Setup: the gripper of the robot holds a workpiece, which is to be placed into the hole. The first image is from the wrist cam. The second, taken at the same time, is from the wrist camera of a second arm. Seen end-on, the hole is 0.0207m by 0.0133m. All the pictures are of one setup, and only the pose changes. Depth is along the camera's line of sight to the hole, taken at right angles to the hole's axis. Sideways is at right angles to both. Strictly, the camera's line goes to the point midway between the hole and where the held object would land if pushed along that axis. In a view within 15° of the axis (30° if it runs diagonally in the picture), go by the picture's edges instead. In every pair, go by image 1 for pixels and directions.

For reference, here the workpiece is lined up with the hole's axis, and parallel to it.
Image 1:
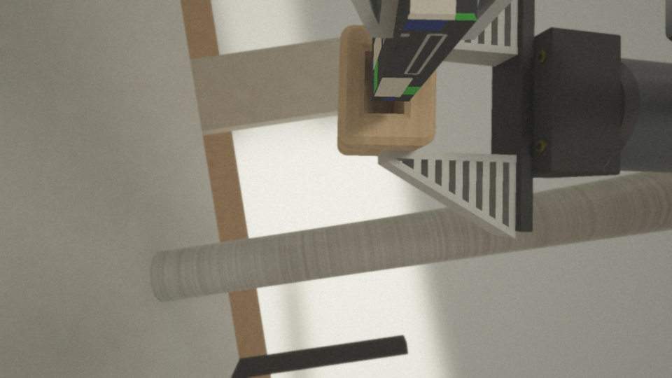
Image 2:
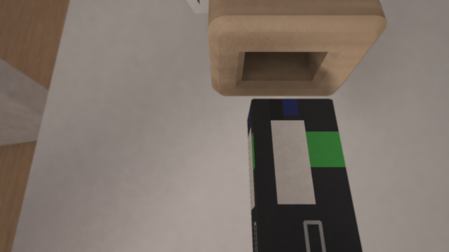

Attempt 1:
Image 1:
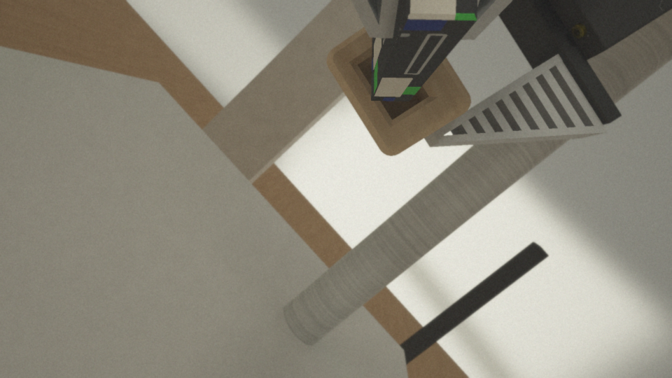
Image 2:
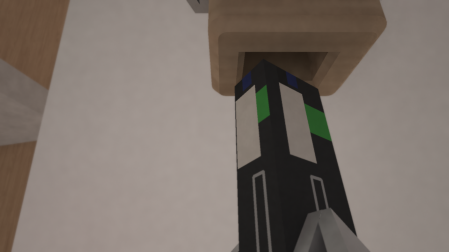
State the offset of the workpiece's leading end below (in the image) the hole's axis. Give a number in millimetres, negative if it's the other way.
-1.8
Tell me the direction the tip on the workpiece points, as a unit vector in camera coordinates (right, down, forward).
[0.00, 0.02, 1.00]

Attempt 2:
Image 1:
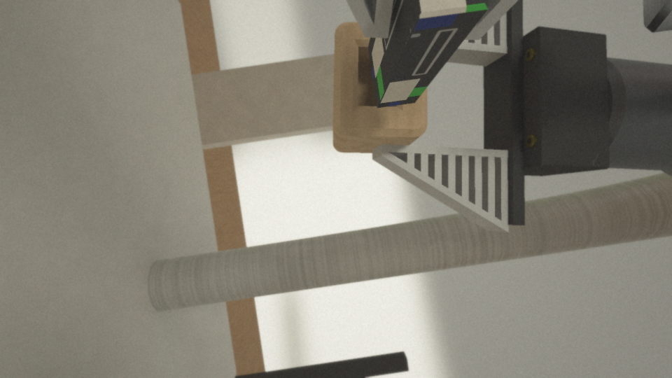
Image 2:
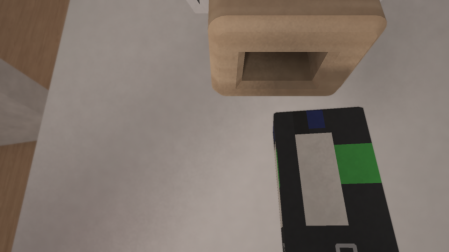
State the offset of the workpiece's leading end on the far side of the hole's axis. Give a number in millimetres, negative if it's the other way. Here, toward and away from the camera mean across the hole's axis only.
-4.3
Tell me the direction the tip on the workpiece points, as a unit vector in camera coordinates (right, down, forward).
[0.00, 0.06, 1.00]

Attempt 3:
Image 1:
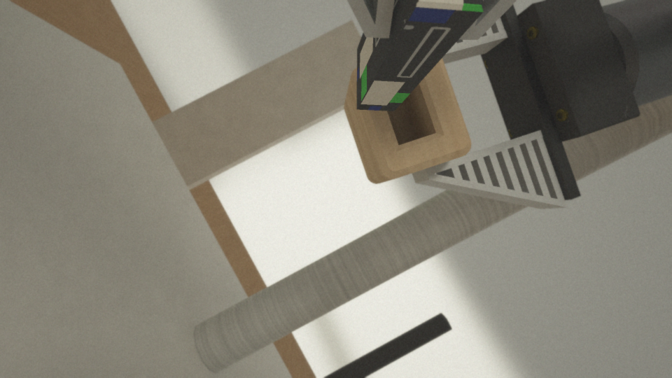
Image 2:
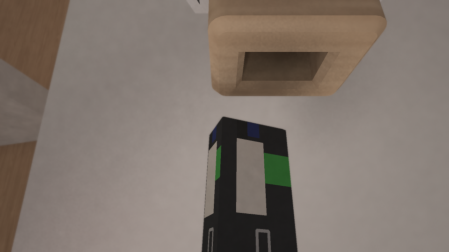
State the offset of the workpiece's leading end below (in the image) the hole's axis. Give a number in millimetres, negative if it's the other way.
-5.3
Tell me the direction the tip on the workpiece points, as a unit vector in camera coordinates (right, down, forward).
[-0.10, 0.10, 0.99]
